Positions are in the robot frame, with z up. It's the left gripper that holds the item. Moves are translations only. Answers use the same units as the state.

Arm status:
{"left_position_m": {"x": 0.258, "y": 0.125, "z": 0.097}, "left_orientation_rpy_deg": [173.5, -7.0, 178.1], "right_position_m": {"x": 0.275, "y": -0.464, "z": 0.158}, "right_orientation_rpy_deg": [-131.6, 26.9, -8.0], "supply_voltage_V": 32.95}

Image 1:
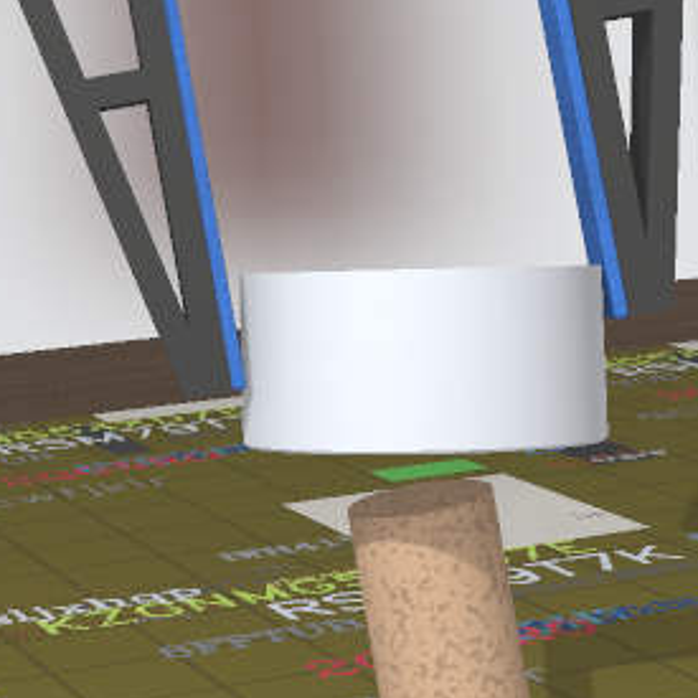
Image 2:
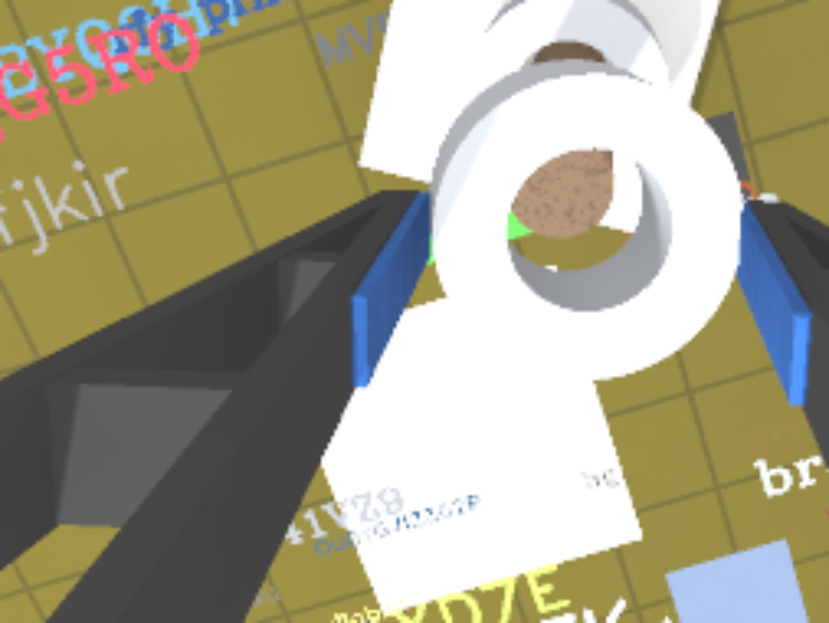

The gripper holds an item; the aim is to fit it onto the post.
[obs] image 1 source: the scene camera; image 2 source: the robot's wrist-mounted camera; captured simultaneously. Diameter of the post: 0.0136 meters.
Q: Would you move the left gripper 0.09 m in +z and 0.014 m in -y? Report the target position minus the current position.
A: {"x": 0.000, "y": -0.014, "z": 0.090}
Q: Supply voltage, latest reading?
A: 32.95 V
